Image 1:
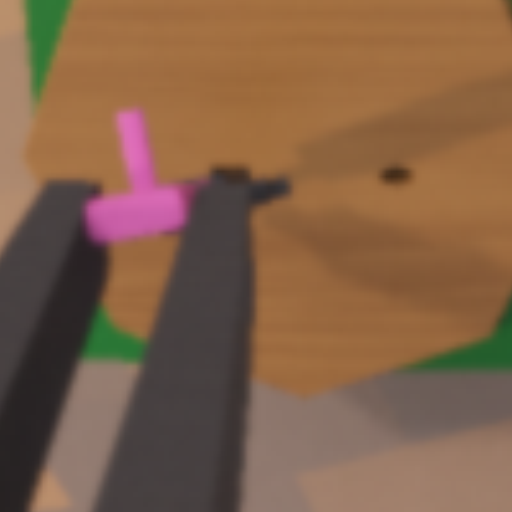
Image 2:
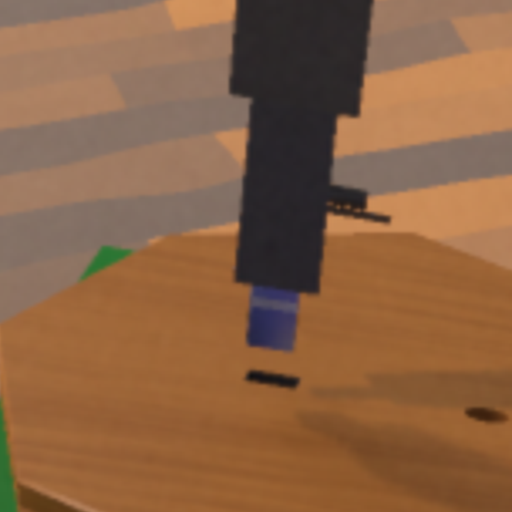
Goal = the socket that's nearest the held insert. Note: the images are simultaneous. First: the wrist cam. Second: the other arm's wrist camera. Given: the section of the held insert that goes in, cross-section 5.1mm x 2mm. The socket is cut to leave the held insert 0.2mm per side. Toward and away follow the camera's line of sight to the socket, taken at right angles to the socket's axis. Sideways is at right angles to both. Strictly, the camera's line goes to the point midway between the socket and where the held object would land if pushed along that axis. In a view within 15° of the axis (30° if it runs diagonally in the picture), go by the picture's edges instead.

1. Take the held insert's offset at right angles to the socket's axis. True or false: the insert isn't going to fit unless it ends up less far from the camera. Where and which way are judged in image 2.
False

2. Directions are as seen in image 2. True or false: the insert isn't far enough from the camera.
True

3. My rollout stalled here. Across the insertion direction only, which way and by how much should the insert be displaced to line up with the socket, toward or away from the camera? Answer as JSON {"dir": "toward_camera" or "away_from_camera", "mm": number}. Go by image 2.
{"dir": "away_from_camera", "mm": 1.6}

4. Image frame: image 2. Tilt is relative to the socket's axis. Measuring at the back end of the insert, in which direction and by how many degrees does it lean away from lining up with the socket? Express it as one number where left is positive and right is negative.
-5°

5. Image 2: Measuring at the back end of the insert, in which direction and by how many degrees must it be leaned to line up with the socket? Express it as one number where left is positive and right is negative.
+5°

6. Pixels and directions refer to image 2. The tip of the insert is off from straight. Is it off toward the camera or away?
toward

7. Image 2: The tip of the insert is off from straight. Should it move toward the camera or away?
away

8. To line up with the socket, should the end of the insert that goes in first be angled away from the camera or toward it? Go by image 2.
away
